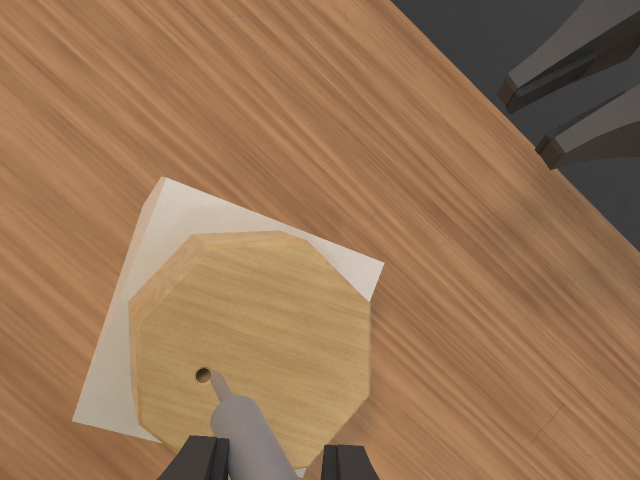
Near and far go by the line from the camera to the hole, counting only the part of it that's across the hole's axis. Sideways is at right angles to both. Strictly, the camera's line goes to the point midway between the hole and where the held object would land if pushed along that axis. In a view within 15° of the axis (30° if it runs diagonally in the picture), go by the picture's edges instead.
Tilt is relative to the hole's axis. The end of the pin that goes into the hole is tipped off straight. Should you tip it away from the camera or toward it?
away
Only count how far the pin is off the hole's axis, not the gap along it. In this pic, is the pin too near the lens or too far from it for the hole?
Too near
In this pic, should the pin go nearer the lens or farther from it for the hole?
Farther
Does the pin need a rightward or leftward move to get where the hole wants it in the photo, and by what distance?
Leftward, 2.6 mm
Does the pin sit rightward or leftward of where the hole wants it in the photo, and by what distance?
Rightward, 2.6 mm
